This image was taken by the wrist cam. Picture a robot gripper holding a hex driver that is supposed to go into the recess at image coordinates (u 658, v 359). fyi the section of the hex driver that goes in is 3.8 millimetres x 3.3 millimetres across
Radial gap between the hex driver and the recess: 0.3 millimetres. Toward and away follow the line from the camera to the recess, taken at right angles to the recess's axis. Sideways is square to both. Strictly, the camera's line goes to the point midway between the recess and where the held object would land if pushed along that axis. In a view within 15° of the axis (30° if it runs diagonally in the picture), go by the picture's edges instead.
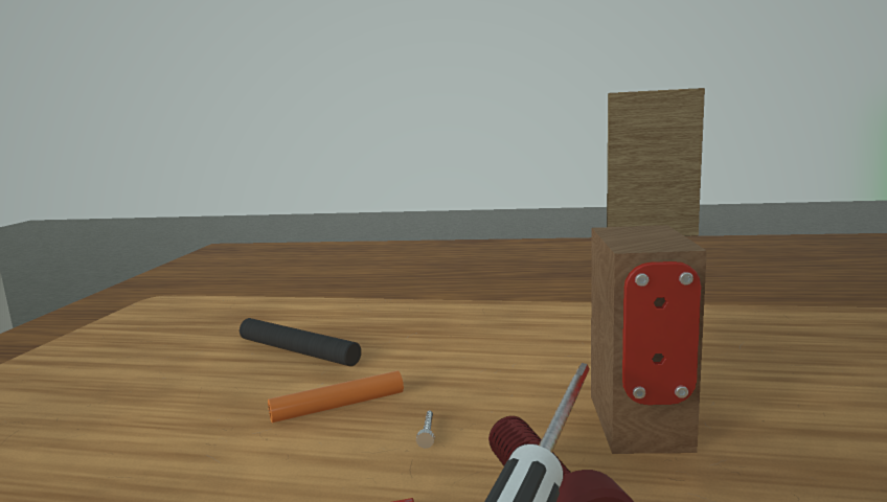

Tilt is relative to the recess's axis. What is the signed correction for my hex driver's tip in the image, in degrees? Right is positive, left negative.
-18°
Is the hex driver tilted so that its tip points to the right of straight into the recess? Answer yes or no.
yes
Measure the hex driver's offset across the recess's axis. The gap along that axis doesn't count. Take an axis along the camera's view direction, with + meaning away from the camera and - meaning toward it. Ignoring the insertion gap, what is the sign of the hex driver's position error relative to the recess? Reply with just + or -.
-
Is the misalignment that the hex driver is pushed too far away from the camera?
No
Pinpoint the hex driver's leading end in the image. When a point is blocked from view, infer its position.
(584, 367)
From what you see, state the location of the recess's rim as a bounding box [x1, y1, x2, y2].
[652, 353, 664, 364]
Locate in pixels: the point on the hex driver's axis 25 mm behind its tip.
(568, 401)
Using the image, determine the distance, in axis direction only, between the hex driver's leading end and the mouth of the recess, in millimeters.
12.6
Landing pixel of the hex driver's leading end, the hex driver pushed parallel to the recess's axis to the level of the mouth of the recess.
(578, 353)
